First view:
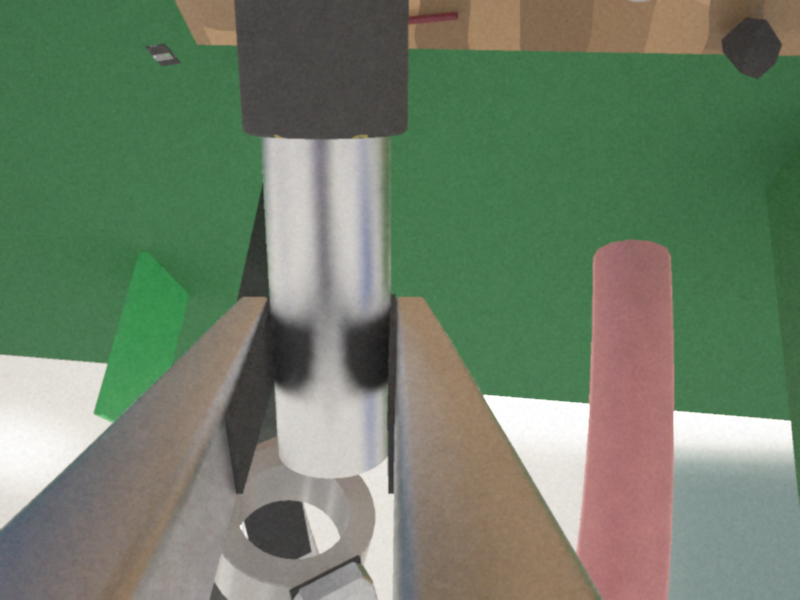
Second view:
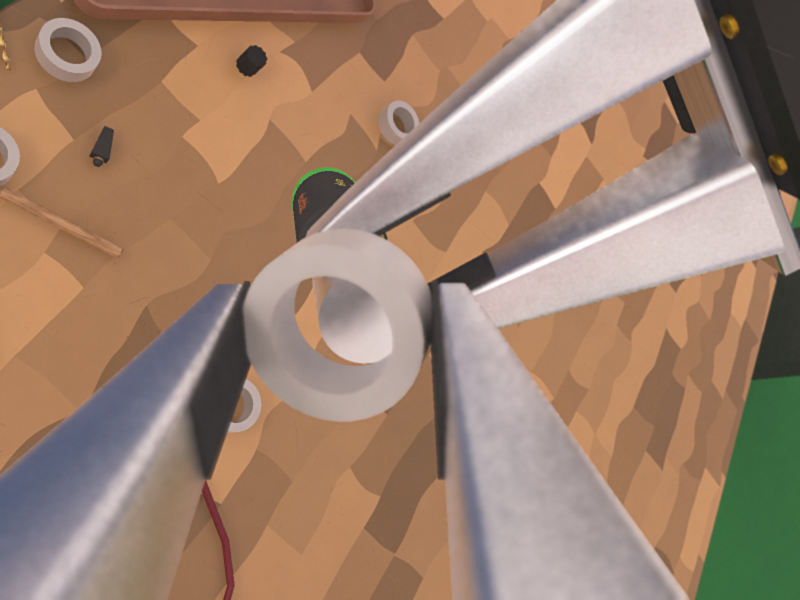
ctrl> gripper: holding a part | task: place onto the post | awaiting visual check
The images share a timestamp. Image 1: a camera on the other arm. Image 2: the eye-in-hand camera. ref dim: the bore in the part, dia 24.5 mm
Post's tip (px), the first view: (334, 447)
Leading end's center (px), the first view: (294, 508)
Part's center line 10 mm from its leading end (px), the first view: (290, 535)
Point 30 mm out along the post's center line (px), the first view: (338, 565)
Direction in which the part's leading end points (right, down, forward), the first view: [0.19, -0.79, -0.58]
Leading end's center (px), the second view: (349, 312)
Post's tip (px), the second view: (368, 318)
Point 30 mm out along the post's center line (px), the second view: (387, 371)
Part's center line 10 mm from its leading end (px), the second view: (335, 330)
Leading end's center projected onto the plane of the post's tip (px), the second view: (342, 289)
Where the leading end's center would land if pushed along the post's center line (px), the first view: (291, 443)
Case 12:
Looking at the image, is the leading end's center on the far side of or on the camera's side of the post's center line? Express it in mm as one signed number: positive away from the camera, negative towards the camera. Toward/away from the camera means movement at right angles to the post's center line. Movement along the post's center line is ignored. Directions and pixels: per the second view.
-9
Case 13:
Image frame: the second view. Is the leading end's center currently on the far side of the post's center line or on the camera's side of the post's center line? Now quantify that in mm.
9 mm to the camera's side
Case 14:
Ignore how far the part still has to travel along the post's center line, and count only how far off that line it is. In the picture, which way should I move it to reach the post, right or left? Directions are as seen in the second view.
right
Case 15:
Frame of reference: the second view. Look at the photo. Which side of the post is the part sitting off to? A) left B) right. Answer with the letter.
A
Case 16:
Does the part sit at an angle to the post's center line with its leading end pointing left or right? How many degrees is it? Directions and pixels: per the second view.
20 degrees right
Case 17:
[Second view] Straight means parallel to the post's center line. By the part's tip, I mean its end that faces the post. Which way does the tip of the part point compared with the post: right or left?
Right
